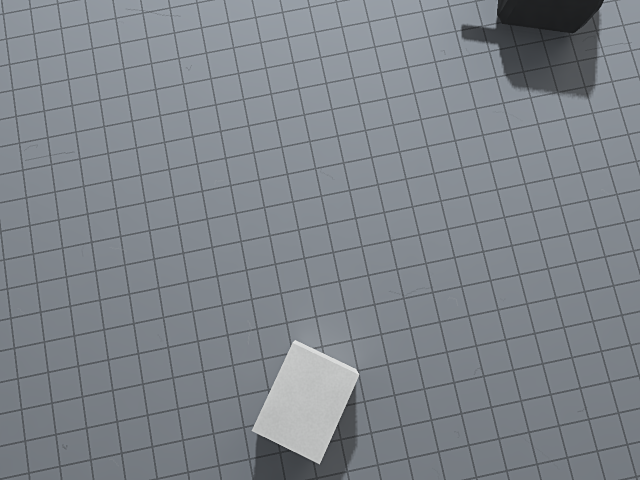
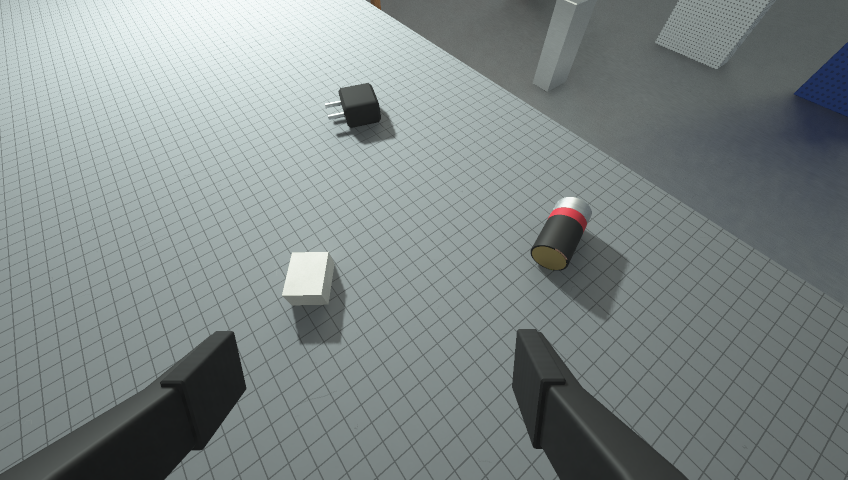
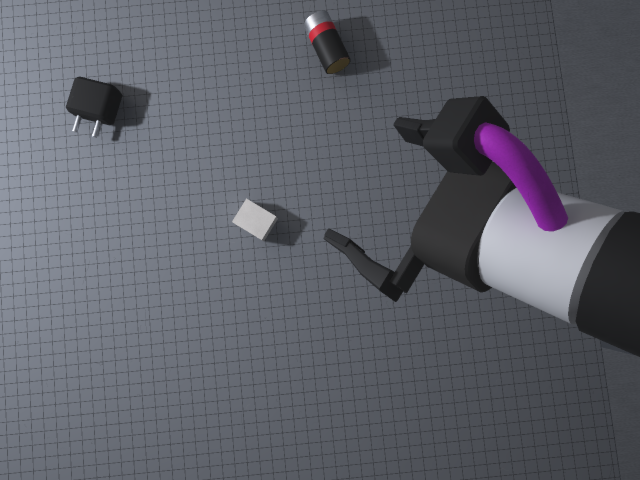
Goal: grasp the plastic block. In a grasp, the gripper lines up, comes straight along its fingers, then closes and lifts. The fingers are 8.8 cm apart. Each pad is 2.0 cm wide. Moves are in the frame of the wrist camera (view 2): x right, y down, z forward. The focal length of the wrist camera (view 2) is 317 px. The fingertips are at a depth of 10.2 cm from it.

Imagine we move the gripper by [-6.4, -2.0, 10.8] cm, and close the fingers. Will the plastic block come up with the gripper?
Yes.

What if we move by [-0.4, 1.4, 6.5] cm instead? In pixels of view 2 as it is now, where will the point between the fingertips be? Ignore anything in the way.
[388, 340]

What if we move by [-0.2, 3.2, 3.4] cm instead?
[385, 405]
